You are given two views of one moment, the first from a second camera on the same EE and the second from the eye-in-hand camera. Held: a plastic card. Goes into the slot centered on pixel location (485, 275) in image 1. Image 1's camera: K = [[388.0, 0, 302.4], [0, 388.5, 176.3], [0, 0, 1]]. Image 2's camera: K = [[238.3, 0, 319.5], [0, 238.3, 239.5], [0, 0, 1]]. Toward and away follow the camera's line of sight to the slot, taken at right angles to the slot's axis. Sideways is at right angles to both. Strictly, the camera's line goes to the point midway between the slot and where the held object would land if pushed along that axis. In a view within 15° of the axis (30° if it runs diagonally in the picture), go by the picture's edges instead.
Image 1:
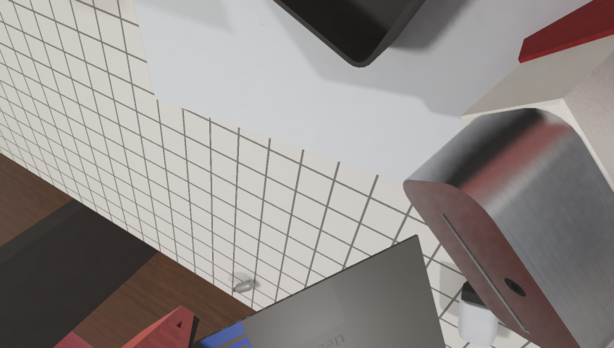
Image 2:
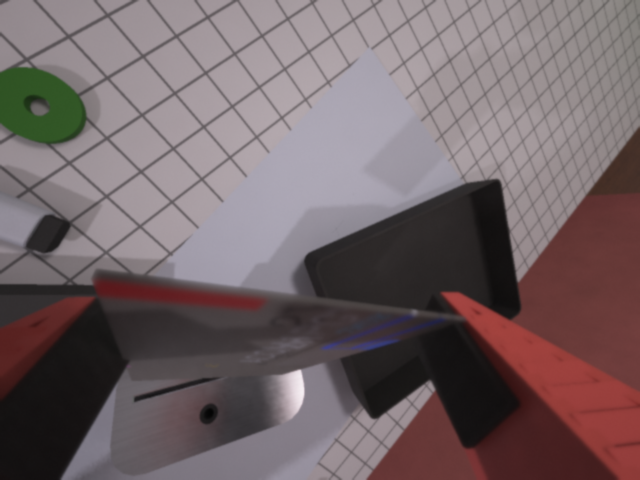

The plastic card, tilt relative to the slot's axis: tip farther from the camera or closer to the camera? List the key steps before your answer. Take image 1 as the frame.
If it were straight, the plastic card would be seen about 79° from end-on
It's seen about 70° from end-on
Its tail end leans 79 - 70 = 9° closer to the camera, so its tip points farther from the camera
Answer: farther
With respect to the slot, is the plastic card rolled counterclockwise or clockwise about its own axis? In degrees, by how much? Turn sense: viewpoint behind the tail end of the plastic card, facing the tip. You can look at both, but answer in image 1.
clockwise, 12°
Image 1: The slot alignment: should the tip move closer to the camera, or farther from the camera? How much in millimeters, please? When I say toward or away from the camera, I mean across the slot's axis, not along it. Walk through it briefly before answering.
Tip at (434, 303), slot at (485, 275)
Gap along the axis ≈ 20.5 mm
Pushed straight in, it lands at (477, 262)
Its miss has a component of 4.1 px closer to the camera
Scale that way ≈ 0.95 px/mm
Offset = 4.1 / 0.95 = 4.3 mm
Answer: farther, 4.3 mm
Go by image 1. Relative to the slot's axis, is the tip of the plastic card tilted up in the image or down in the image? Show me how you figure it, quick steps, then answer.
Tip at (434, 303)
20 mm back along its center line: (382, 331)
If it were straight, that would be at (390, 346)
The difference has a component of 16.2 px up in the image
At about 3.43 px/mm, that's 16.2 / 3.43 = 4.7 mm
Its tail end leans asin(4.7 / 20) = 14° that way, so its tip points down in the image
Answer: down
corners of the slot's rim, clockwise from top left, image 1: (440, 214), (444, 215), (528, 332), (523, 329)
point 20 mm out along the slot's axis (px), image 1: (444, 315)
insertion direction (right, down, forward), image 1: [0.76, -0.63, 0.16]
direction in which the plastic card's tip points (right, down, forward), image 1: [0.90, -0.38, 0.20]
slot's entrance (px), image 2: (207, 379)
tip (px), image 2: (217, 376)
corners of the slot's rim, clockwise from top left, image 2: (134, 396), (268, 360), (269, 365), (134, 402)
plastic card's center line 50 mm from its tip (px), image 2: (262, 352)
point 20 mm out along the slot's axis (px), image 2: (200, 379)
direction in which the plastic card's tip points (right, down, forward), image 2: [-0.51, 0.51, 0.69]
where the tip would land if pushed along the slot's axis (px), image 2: (222, 377)
